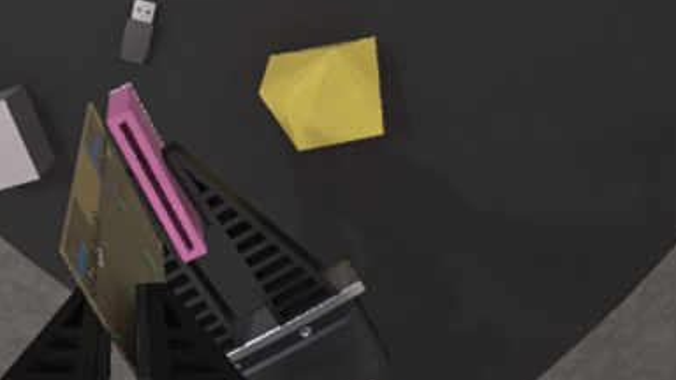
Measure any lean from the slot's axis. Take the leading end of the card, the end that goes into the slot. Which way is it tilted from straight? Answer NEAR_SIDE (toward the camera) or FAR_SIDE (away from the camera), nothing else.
NEAR_SIDE
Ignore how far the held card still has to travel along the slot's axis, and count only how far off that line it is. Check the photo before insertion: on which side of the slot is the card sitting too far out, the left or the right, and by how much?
The left, 10.3 mm
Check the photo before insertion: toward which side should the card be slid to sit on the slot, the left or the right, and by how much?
The right, 10.3 mm
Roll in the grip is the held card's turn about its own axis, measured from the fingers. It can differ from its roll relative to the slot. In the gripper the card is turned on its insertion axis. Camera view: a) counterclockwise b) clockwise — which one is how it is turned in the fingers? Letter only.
a
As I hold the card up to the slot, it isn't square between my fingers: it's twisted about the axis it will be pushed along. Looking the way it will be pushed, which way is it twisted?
Counterclockwise
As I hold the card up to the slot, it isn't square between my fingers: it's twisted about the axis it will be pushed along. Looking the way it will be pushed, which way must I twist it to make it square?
Clockwise
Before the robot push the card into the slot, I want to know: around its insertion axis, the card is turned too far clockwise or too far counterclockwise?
Too far clockwise
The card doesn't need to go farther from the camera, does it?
Yes, it does.
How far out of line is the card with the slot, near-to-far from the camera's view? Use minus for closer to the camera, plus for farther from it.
-14.9 mm
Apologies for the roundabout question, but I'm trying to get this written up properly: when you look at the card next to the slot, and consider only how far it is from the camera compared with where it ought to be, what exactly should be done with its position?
Move it farther from the camera
